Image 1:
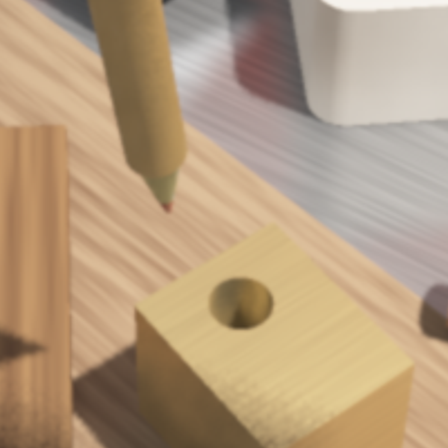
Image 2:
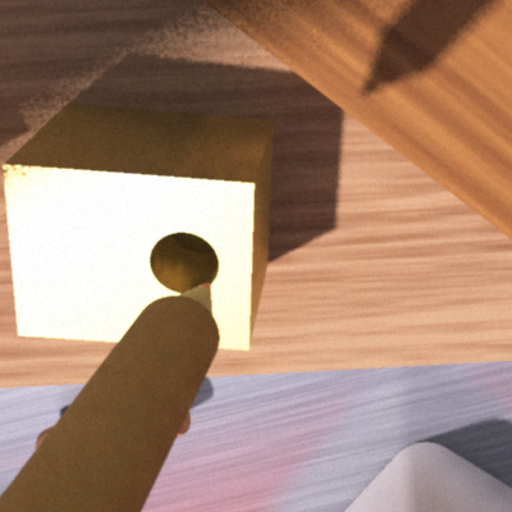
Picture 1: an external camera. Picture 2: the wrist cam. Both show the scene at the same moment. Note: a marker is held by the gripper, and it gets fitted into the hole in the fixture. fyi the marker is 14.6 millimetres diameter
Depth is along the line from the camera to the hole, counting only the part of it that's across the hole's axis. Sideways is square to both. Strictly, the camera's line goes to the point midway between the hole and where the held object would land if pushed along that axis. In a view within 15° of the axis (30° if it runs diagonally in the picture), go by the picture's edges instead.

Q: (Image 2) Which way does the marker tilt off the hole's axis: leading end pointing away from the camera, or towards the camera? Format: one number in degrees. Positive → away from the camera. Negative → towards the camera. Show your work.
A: Leading end at [207, 286]
50 mm back along its center line: [140, 396]
If it were straight, that would be at [154, 441]
The difference has a component of 35.7 px towards the camera
At about 5.59 px/mm, that's 35.7 / 5.59 = 6.4 mm
Its rear end leans asin(6.4 / 50) = 7° that way, so its leading end points away from the camera
So: 7
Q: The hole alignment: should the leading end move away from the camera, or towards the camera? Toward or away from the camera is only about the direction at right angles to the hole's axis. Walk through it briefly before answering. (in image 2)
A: Image 2: leading end at [207, 286], hole at [184, 263]
Image 1: leading end at [168, 211], hole at [241, 303]
Let g be the gap along the axis, d the offset away from image 2's camera, and s the offset to the right in image 2
s ≈ 6.3 mm
In image 2 it looks 2.5 mm out along the axis: 0.47 g + 0.88 d - 0.03 s = 2.5
In image 1 it looks -17.9 mm across the axis (right is positive): 0.93 d - 0.36 s = -17.9
Solving: g = 37.2 mm, d = -16.8 mm
So: Away
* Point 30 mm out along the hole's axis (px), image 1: [242, 230]
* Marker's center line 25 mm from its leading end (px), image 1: [156, 153]
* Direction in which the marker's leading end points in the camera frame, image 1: [0.08, 0.52, 0.85]
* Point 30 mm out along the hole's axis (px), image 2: [158, 326]
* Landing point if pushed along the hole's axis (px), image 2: [232, 213]
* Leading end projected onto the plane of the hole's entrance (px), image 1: [170, 302]
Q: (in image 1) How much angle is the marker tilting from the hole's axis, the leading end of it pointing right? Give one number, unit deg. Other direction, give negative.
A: 5
